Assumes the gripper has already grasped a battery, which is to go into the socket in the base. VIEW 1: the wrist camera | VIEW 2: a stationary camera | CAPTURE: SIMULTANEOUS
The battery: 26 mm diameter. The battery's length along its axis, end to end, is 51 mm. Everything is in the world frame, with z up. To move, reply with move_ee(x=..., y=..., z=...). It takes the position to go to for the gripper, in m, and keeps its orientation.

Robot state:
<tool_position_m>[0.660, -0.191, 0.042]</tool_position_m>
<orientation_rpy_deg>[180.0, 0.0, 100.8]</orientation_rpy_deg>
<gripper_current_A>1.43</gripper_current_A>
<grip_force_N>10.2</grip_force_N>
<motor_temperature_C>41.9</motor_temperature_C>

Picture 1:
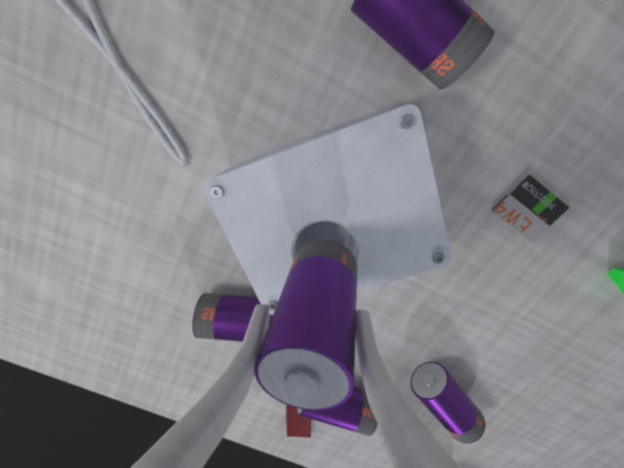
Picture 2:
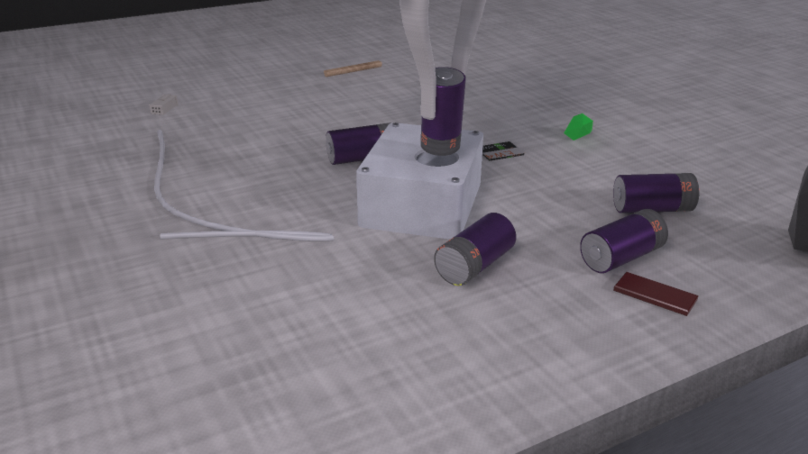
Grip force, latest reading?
10.2 N
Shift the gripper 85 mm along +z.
move_ee(x=0.660, y=-0.191, z=0.127)
